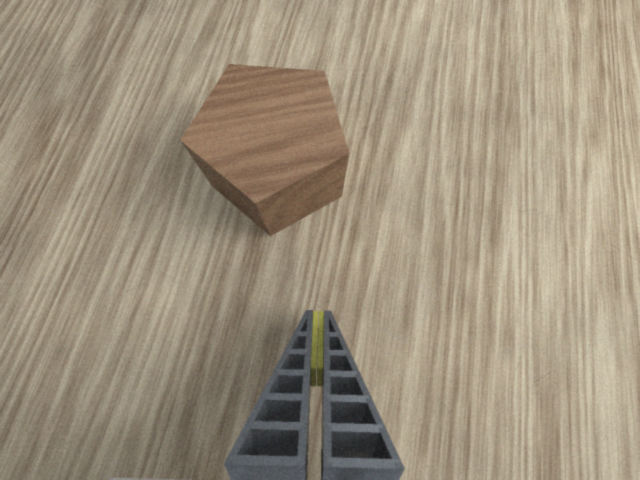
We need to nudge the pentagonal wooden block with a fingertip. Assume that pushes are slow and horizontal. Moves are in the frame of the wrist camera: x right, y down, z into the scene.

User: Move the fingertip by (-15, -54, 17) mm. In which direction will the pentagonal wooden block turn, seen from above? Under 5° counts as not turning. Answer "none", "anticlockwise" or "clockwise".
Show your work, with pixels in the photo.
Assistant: The push goes from (318, 320) to (286, 198).
In the photo, it goes mostly up.
The center of mass is at (274, 151). Projected to the push's height, it's at (276, 162).
The push's line passes through the center of mass.
Pushing up, through the center of mass, slides it with almost no turn.
Answer: none

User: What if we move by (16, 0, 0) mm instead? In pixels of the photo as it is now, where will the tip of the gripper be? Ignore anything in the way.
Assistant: (354, 320)

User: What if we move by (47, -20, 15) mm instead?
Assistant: (417, 270)
